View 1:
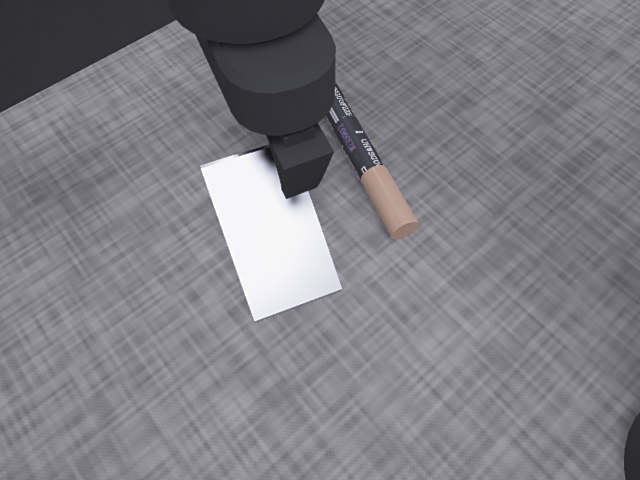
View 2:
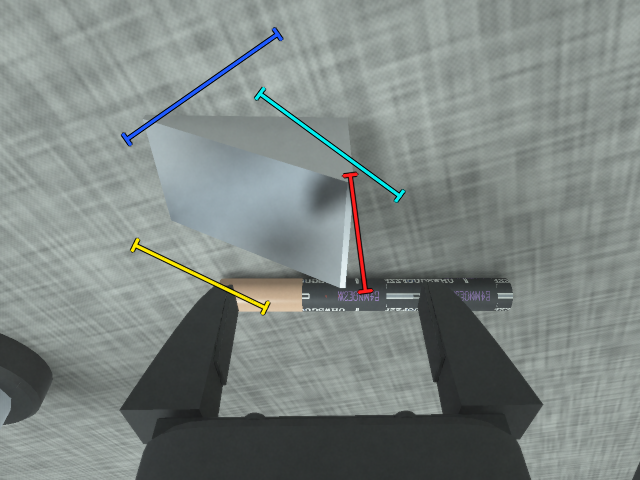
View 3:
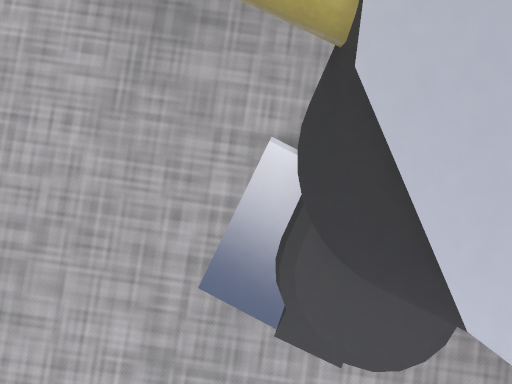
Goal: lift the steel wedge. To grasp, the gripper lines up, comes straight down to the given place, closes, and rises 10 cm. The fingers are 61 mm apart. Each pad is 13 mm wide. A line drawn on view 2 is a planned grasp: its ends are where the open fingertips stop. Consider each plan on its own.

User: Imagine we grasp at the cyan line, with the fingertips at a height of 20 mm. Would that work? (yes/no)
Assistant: no

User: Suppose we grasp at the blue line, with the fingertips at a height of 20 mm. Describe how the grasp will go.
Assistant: The fingers miss it, and close on air.
